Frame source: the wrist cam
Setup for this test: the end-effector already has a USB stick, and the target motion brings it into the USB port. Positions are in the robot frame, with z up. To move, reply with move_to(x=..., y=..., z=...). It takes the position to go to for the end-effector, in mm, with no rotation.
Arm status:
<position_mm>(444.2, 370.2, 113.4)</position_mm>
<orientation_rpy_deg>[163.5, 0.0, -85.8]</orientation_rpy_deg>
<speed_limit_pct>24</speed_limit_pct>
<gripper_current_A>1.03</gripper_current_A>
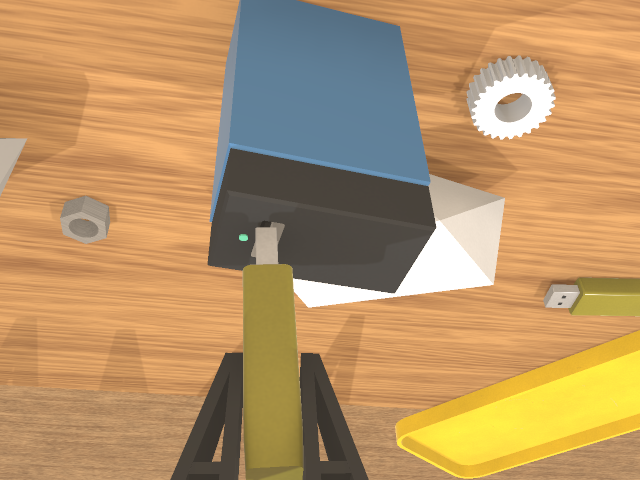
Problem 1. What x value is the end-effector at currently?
444.2
